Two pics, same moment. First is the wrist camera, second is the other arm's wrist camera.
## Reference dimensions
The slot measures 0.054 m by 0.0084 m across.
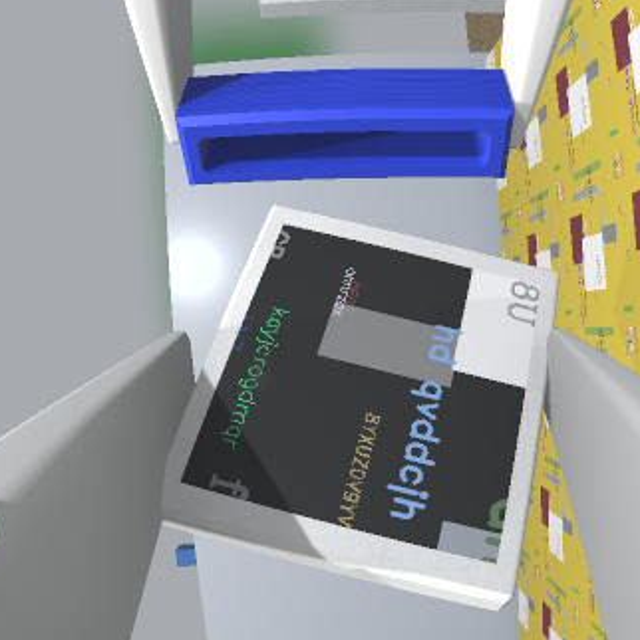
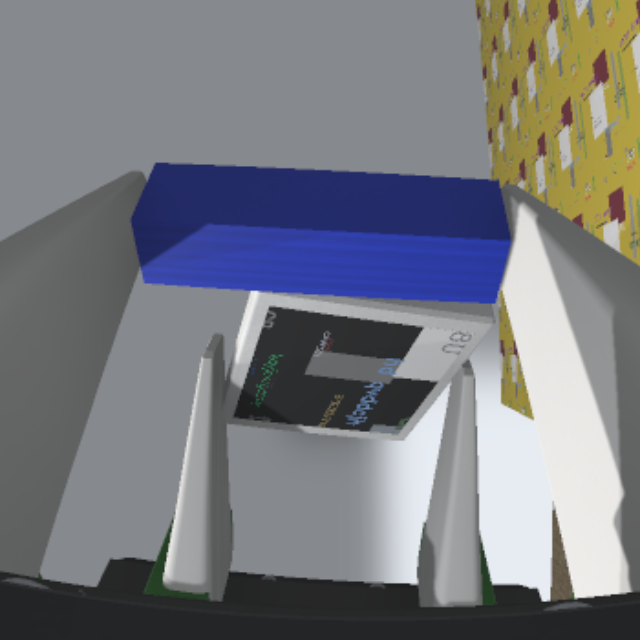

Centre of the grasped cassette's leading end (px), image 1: [414, 245]
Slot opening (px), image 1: [343, 150]
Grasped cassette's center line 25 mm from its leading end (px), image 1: [383, 359]
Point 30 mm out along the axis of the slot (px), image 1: [341, 263]
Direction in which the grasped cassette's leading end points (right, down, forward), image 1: [0.23, -0.83, 0.50]
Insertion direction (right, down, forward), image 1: [-0.02, -0.81, 0.59]
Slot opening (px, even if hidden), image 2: [320, 267]
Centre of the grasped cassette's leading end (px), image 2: [382, 293]
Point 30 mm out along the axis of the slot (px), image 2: [319, 369]
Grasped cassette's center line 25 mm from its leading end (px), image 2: [348, 357]
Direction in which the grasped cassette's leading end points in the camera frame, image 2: [0.27, -0.67, -0.70]
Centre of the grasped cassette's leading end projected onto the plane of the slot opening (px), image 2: [388, 235]
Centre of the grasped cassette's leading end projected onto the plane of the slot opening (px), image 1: [410, 189]
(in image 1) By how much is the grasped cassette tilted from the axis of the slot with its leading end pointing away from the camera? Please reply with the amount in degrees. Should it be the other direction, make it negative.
-5
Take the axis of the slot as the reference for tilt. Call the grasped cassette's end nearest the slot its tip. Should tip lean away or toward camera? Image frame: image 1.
away
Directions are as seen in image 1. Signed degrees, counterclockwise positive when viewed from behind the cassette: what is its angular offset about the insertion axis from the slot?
-6
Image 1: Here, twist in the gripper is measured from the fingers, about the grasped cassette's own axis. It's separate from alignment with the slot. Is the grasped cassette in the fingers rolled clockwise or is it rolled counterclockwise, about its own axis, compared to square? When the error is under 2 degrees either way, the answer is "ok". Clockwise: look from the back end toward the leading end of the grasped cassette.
Clockwise
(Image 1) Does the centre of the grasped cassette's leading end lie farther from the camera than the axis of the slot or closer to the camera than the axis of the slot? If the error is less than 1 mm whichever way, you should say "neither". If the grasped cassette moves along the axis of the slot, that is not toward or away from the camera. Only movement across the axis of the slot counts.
Farther
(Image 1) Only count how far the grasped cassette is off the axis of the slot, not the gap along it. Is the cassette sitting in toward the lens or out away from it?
out
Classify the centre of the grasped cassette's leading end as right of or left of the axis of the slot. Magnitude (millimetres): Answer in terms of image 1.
12 mm right
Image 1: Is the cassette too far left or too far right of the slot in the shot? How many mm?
Right, 12 mm
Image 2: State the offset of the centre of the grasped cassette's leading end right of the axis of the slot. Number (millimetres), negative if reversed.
12
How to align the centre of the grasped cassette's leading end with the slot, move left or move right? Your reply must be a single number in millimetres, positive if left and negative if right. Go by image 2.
12
